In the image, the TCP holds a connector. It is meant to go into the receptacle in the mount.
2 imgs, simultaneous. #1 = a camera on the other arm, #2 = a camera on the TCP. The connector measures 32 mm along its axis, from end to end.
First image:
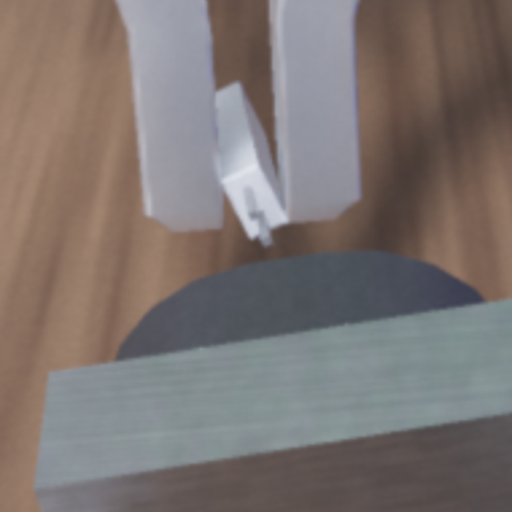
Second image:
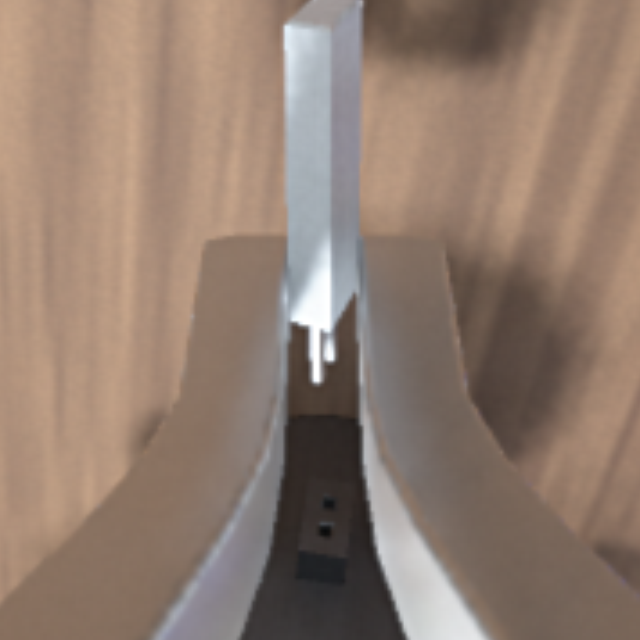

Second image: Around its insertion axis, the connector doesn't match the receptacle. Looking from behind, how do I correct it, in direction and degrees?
Counter-clockwise by 15°
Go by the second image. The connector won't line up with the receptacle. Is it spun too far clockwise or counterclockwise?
It's spun 15° too far clockwise.
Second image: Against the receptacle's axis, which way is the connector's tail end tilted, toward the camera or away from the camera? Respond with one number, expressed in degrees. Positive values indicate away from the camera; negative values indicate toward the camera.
12
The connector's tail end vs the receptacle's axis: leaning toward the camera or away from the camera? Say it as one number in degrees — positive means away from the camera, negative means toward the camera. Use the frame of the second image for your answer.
12
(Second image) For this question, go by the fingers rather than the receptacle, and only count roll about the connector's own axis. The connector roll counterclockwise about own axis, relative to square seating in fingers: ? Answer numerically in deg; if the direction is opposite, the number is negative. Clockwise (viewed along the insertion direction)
-22
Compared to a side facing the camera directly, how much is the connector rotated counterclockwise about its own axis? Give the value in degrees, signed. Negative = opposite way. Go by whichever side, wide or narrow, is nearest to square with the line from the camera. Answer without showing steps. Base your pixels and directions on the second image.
-22
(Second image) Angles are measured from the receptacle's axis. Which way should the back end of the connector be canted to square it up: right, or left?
It should be canted right.
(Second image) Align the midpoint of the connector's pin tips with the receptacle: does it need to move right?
yes
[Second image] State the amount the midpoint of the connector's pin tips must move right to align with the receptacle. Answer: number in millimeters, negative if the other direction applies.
1.5
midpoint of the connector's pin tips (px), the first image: (260, 228)
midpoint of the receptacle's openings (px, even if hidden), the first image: (290, 391)
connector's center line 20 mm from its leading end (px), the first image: (243, 151)
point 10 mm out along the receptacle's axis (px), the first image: (284, 309)
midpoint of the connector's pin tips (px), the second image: (324, 368)
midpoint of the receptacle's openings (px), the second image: (327, 516)
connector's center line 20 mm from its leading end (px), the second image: (324, 151)
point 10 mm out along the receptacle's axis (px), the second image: (334, 448)
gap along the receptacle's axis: 20.9 mm
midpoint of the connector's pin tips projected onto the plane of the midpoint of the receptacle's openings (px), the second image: (309, 519)
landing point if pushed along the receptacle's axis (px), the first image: (268, 389)
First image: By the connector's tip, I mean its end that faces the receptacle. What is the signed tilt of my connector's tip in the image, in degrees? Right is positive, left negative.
4°
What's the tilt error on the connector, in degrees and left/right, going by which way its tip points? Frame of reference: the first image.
4° right
